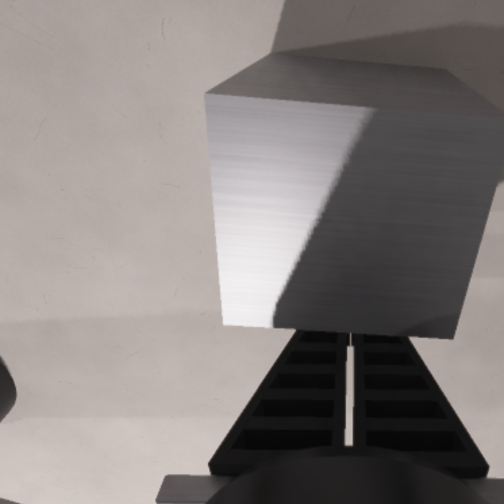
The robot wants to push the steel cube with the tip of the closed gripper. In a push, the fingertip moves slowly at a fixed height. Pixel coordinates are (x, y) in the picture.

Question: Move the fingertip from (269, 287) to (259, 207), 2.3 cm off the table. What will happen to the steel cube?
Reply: It slides, and turns clockwise by about 15° (seen from above).
